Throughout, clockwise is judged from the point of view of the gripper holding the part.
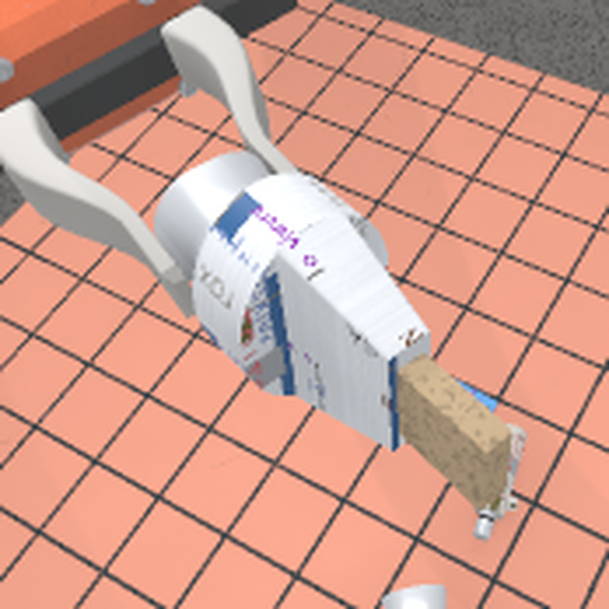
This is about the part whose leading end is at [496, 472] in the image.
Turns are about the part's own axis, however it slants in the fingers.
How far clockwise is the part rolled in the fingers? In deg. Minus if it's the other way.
-11
